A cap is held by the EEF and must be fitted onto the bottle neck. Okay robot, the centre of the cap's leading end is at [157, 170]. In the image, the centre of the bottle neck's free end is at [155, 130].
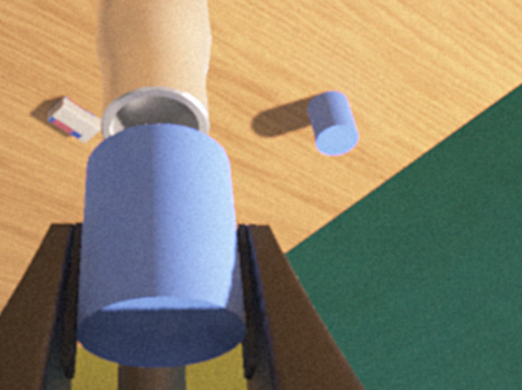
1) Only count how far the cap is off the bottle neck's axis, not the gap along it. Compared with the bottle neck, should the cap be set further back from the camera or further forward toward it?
Further back

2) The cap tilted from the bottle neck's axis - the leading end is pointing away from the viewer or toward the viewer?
Toward

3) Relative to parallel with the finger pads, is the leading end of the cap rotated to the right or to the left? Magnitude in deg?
2° left

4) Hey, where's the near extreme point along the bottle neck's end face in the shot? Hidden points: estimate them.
[154, 89]

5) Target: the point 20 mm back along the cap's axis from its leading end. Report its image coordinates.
[159, 269]

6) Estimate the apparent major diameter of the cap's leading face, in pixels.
142

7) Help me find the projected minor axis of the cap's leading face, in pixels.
88

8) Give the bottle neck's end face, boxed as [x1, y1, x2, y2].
[103, 90, 207, 165]

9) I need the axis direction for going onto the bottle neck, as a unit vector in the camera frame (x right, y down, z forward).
[-0.03, -0.76, 0.64]

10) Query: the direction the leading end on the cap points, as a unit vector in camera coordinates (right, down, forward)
[-0.03, -0.82, 0.58]

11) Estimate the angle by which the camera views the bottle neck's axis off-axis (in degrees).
43

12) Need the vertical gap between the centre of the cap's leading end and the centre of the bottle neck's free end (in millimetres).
14.7

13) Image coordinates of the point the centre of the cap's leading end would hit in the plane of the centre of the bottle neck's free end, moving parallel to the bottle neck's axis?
[156, 115]
